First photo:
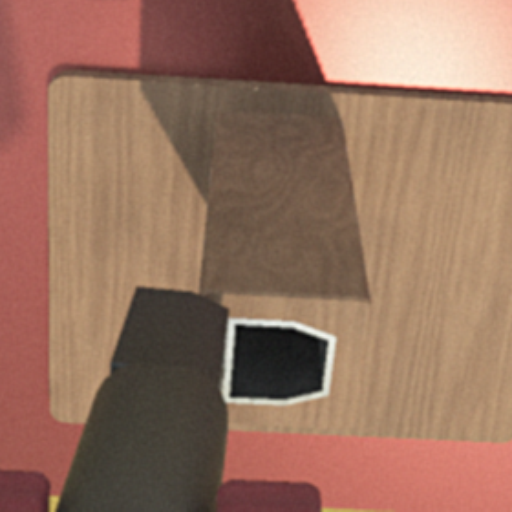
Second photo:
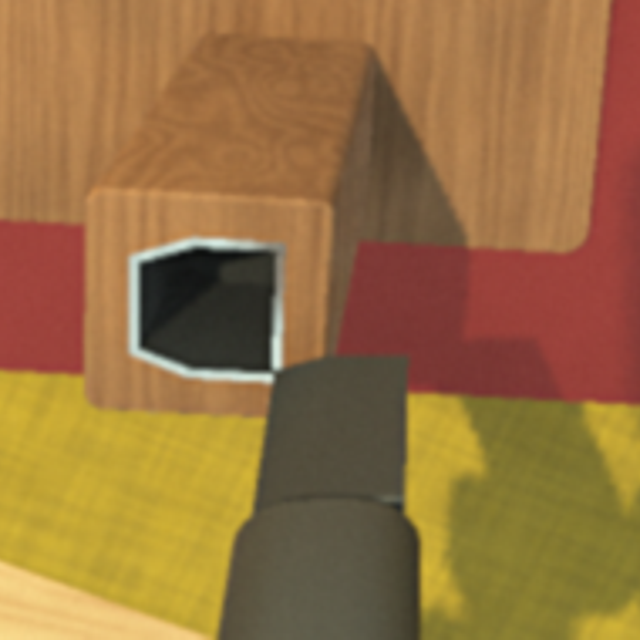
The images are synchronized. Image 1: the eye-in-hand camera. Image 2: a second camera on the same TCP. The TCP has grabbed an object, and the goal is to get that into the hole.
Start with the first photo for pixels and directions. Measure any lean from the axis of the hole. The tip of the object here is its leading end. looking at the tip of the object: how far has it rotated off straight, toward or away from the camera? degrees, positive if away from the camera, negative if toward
+12°
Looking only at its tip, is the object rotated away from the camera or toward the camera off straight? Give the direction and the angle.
Away from the camera, 12°
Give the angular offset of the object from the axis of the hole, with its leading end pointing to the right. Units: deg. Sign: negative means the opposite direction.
3
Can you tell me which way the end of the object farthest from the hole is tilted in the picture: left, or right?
Left
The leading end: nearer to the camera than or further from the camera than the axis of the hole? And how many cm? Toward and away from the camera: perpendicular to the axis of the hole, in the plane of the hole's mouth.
Nearer, 0.8 cm
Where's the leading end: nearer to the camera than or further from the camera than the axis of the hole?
Nearer
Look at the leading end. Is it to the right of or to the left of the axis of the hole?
Left
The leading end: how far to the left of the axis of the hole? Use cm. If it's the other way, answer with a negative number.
1.4
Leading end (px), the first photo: [180, 334]
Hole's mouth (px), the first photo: [278, 363]
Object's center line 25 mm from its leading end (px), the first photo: [142, 502]
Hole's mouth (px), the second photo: [206, 309]
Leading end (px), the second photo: [340, 401]
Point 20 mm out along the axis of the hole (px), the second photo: [142, 464]
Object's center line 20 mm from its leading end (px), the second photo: [321, 619]
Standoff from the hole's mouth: 0.3 cm
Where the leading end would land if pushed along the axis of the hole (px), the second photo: [343, 382]
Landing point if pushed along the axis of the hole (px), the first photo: [182, 317]
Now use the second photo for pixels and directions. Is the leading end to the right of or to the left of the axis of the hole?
Right
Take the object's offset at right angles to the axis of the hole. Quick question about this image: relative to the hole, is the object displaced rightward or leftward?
It's displaced rightward.
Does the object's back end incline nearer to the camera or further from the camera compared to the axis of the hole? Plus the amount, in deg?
Further, 11 deg
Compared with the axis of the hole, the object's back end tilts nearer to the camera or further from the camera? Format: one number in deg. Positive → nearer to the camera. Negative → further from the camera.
-11
